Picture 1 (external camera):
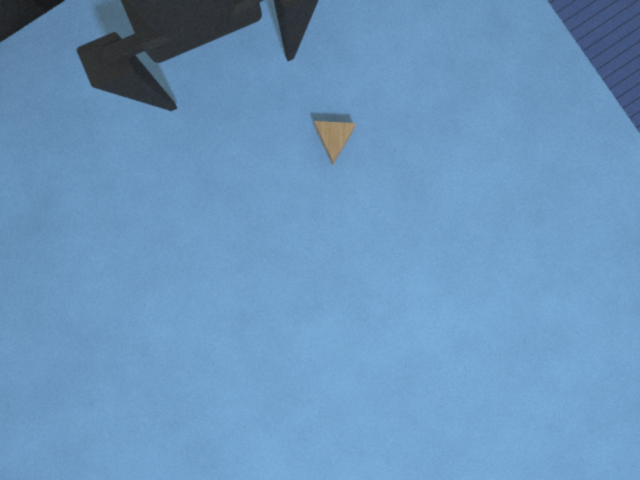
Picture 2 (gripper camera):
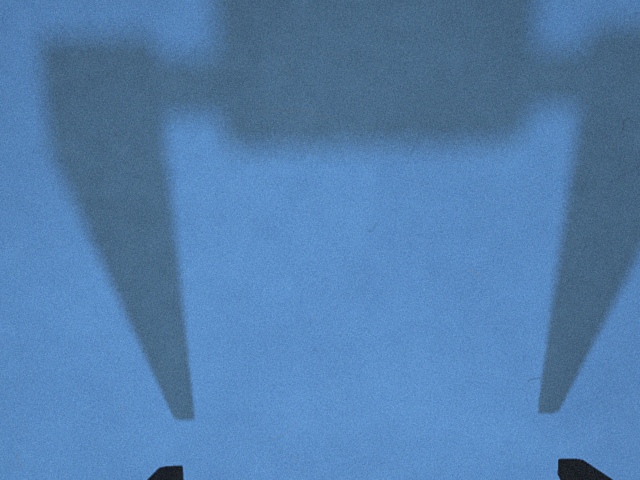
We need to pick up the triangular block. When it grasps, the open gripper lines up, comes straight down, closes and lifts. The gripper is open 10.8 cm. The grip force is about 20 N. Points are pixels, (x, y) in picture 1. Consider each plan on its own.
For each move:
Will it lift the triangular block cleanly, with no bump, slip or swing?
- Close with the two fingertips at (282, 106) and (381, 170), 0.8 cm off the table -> Yes.
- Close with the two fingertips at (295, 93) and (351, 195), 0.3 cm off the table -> Yes.
